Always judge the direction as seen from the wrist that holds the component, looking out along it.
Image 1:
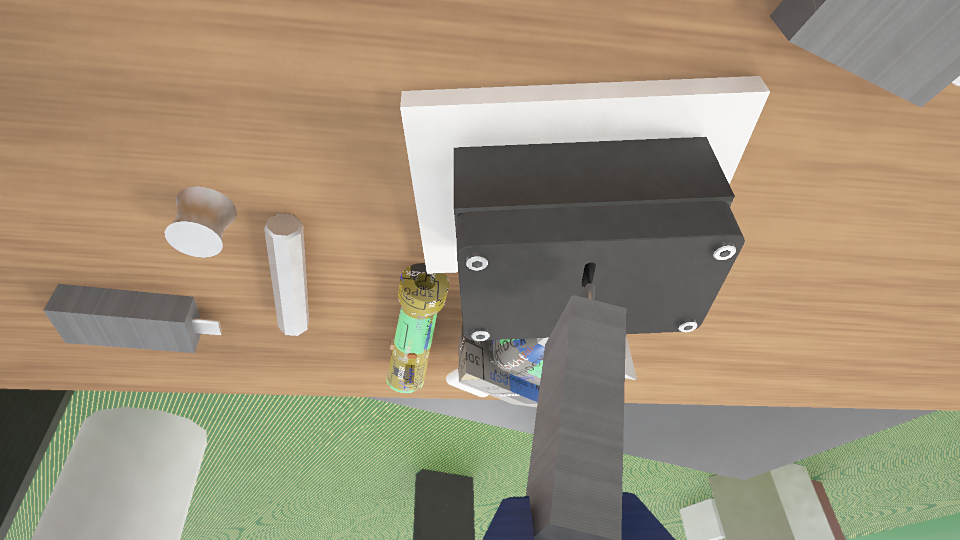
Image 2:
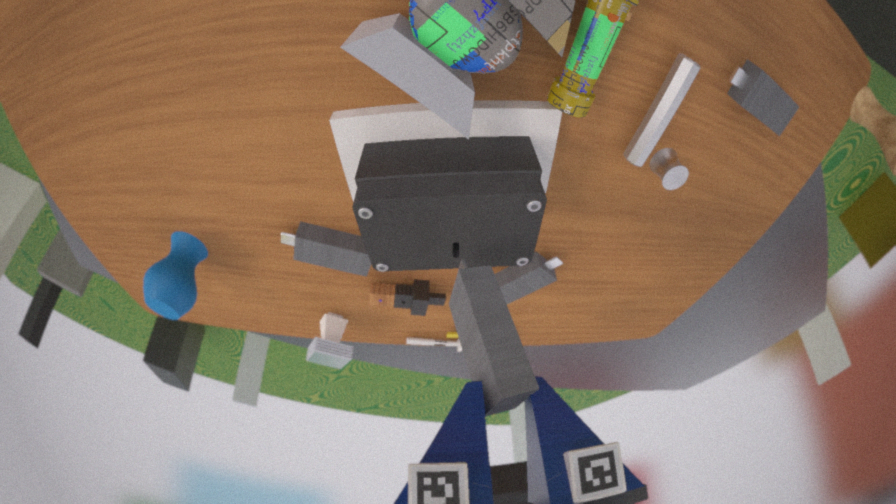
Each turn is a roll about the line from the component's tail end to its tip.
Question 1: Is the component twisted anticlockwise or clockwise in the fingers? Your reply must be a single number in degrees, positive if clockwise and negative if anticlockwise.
11
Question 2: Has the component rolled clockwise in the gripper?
Yes
